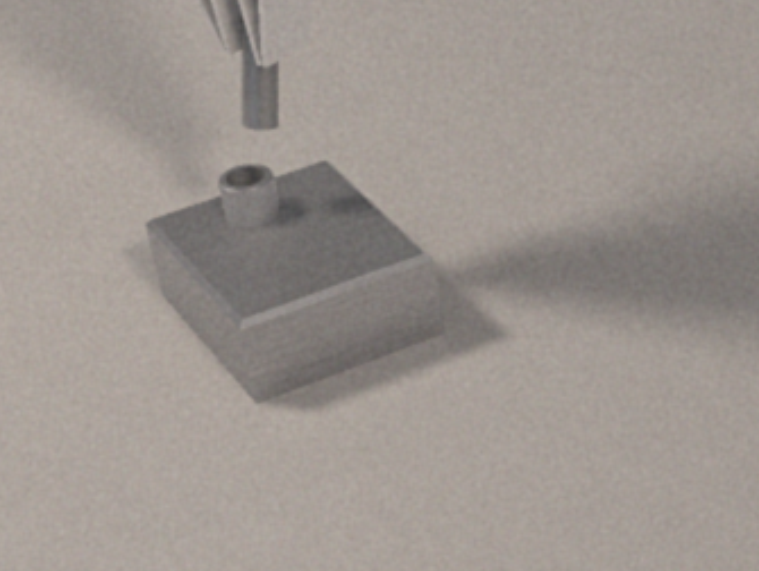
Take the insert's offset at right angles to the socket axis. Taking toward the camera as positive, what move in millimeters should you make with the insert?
1.8 mm

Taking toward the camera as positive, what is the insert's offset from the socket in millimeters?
-1.8 mm

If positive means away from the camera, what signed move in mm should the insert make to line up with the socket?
-1.8 mm

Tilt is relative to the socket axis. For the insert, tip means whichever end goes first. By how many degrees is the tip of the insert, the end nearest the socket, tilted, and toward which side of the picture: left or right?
11° to the left

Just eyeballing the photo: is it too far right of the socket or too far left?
It's too far right.

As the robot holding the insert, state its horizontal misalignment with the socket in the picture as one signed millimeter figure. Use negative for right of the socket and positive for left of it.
-6.2 mm

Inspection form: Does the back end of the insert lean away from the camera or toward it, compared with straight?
The back end leans 9° away from the camera.

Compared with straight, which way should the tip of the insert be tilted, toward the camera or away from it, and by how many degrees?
Away from the camera, 9°

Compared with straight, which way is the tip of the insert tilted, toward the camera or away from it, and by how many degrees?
Toward the camera, 9°
